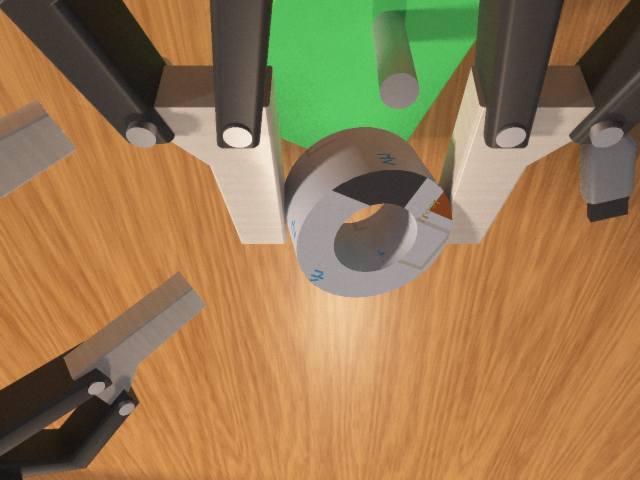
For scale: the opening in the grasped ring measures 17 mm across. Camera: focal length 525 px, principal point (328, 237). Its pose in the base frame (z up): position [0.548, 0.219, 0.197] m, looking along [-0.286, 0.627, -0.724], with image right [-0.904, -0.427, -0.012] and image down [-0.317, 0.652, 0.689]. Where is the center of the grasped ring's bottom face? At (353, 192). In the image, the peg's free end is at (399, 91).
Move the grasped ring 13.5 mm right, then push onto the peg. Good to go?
No. Swing the grasped ring's rear end 14.4° left, pivoting on its leading end. Then make that move, and push it straight on.
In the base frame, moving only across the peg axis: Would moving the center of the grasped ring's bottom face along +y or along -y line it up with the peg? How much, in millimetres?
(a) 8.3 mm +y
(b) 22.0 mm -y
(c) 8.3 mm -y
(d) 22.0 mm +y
c
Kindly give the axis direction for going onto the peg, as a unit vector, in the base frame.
[0.00, 0.00, -1.00]
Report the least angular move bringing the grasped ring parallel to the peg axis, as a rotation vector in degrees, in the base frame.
[-10, 11, 0]
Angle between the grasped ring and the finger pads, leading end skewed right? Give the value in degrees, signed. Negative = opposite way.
-13.2
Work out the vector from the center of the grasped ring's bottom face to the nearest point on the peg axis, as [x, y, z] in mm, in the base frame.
[-10.7, -8.3, 0.0]
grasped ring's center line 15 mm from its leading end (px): (373, 234)
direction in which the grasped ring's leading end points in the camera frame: [-0.23, -0.62, 0.75]
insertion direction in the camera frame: [0.01, -0.69, 0.72]
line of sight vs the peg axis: 28.8°
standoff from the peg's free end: 39.7 mm
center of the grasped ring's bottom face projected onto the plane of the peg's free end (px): (350, 101)
